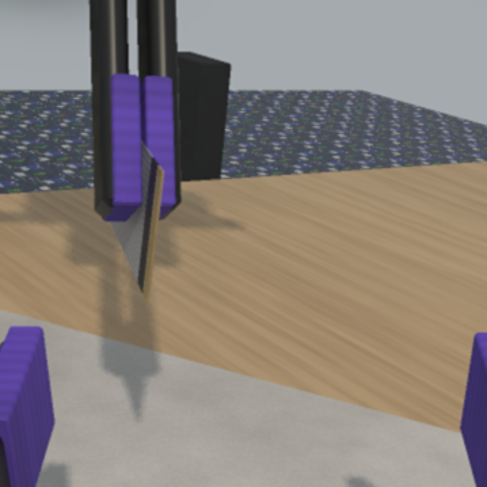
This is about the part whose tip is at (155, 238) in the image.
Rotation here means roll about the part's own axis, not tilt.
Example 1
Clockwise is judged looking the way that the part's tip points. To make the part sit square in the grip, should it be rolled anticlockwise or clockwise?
clockwise
